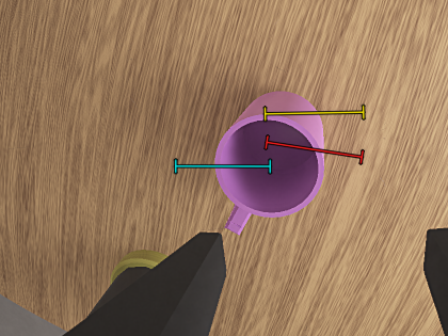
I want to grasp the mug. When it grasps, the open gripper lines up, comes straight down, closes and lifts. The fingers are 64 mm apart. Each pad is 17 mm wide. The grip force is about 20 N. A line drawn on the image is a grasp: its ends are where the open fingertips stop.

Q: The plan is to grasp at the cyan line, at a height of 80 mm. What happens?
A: It's held firmly, and lifts cleanly.
